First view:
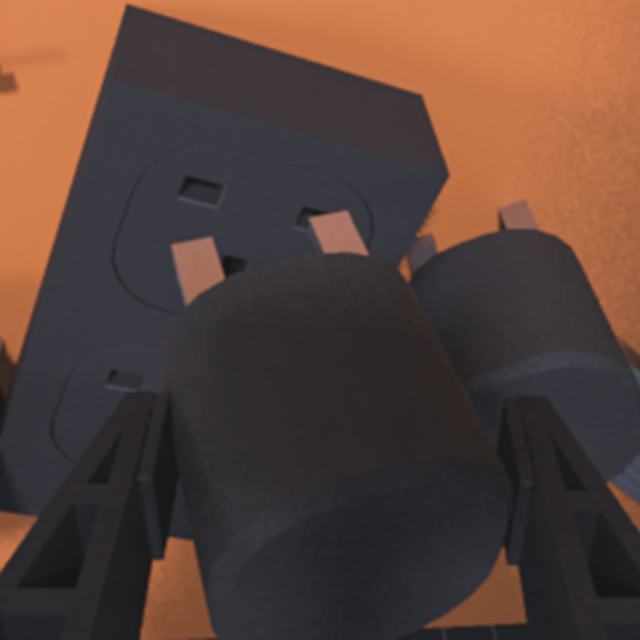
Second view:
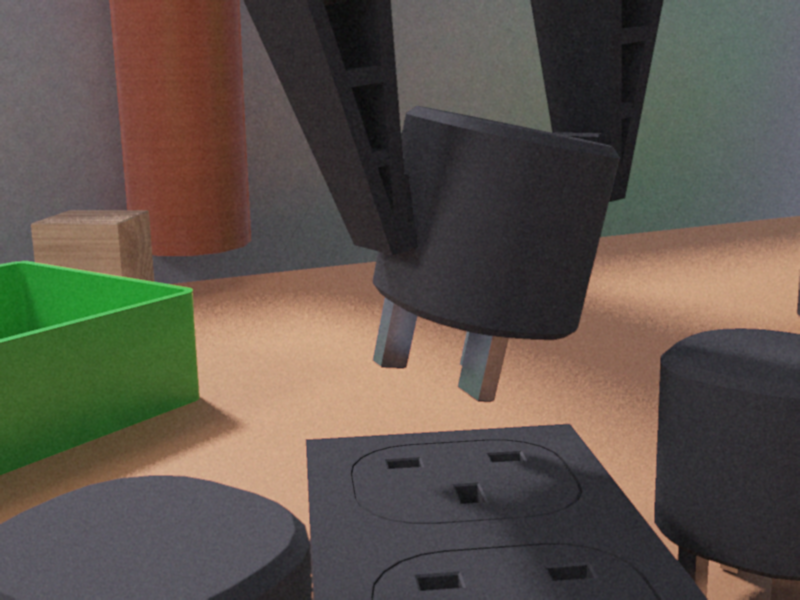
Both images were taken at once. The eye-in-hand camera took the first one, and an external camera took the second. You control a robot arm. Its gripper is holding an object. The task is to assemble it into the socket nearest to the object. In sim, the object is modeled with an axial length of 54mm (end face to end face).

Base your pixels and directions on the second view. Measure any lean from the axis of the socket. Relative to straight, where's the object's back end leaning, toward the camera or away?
It's leaning away from the camera.
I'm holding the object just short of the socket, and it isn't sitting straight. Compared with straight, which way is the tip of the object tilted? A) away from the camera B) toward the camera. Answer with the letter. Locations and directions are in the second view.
B
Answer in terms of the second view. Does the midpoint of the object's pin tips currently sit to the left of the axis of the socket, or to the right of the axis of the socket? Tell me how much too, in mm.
1 mm left
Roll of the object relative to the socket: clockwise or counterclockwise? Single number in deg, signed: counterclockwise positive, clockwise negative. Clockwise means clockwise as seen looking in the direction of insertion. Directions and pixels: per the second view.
22
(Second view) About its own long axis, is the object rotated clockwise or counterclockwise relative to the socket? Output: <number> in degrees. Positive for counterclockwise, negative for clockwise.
22
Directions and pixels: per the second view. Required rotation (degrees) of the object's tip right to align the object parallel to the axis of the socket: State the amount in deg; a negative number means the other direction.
12
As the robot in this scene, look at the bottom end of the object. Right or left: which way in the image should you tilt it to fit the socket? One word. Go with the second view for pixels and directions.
right
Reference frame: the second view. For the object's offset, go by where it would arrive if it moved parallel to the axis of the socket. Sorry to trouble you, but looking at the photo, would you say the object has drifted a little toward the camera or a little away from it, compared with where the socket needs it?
away
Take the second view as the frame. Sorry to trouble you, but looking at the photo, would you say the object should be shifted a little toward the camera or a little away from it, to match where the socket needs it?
toward
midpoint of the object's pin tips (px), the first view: (262, 276)
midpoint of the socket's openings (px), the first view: (243, 246)
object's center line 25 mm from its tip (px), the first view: (304, 395)
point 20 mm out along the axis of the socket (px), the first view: (245, 323)
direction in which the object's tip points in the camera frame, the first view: [-0.29, -0.61, 0.74]
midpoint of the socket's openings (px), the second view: (463, 477)
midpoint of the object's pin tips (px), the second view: (455, 383)
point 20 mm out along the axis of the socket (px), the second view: (462, 384)
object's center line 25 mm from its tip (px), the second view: (481, 266)
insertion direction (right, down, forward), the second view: [0.02, 0.97, 0.23]
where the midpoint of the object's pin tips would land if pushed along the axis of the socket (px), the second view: (456, 461)
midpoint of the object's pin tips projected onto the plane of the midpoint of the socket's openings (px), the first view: (258, 212)
